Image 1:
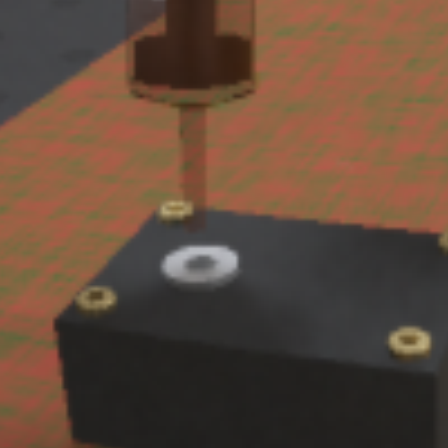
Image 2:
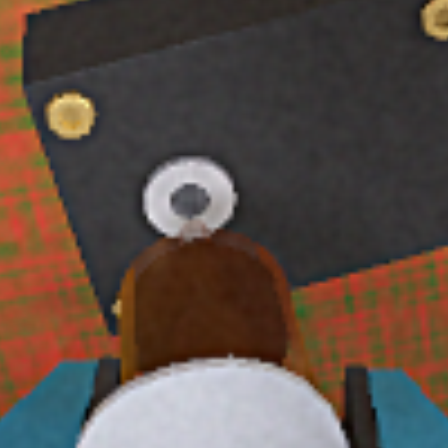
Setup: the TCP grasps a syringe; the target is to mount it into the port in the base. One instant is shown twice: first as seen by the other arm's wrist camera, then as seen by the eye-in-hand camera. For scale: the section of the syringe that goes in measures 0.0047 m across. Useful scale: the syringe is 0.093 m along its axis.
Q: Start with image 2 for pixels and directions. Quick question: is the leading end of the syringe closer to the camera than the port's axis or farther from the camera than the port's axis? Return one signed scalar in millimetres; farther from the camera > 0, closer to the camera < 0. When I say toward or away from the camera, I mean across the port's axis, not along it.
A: 0.6
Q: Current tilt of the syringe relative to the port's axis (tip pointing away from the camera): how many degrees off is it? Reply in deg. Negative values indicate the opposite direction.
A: 10
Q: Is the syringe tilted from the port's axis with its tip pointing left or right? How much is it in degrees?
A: 1° right
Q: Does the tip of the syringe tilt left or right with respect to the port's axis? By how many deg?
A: 1° right
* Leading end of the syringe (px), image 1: (195, 228)
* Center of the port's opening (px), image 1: (200, 263)
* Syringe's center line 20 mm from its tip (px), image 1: (193, 114)
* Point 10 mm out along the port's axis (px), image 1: (195, 211)
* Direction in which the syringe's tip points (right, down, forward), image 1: [0.01, 0.99, 0.14]
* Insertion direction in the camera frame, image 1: [0.06, 0.95, 0.30]
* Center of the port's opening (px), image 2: (189, 201)
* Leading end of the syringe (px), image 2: (194, 230)
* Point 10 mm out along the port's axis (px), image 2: (196, 239)
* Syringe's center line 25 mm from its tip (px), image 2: (205, 309)
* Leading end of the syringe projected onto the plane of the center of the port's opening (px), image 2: (189, 204)
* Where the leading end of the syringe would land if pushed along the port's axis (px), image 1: (198, 264)
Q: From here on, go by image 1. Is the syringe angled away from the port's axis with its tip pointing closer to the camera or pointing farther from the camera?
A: Closer
